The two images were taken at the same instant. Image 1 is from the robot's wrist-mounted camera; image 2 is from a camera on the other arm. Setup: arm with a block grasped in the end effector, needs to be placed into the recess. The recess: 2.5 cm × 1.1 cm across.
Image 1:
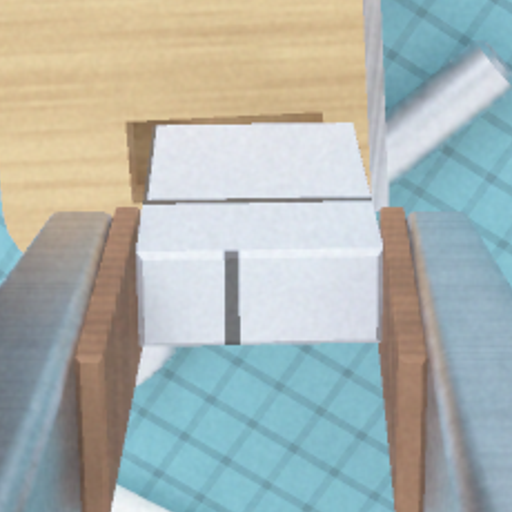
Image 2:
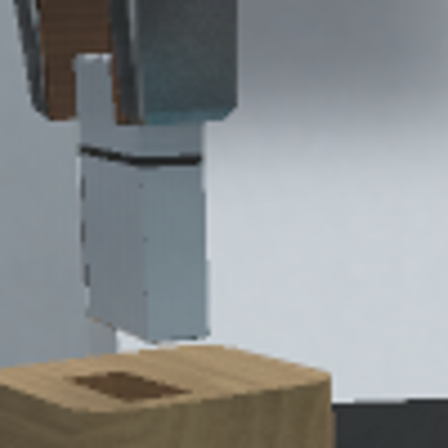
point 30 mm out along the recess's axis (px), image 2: [113, 195]
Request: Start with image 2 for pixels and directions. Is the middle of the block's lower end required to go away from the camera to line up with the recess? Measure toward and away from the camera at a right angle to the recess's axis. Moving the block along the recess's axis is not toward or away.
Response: yes
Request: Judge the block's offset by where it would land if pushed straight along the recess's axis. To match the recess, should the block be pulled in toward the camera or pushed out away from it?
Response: Pushed out
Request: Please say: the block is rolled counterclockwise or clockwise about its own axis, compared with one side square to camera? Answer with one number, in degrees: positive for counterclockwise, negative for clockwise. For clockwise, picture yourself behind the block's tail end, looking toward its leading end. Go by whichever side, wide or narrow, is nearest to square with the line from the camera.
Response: +23
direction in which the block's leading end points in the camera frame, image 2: [-0.01, 0.96, 0.28]
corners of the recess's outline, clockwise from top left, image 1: [125, 121], [322, 112], [326, 194], [132, 203]
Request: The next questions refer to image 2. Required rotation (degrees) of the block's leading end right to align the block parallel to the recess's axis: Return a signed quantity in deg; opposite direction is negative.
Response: +1
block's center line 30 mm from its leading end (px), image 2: [139, 134]
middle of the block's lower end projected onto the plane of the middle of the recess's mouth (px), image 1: [255, 137]
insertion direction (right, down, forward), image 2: [0.02, 0.97, 0.25]
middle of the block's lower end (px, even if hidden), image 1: [253, 161]
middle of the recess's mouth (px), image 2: [125, 385]
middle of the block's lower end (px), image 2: [147, 329]
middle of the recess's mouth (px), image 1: [226, 158]
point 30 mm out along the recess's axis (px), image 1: [215, 246]
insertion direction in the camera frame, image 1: [0.00, -0.27, 0.96]
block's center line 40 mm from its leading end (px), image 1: [260, 294]
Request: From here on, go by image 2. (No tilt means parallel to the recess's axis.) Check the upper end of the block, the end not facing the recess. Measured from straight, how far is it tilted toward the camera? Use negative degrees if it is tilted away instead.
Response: 2°
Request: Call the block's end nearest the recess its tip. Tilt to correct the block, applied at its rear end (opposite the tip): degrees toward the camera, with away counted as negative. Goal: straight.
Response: -2°
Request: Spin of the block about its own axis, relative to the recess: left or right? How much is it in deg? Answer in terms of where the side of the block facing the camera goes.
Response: left, 3°
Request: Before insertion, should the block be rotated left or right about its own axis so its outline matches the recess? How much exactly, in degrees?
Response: right, 3°
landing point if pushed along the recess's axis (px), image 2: [150, 387]
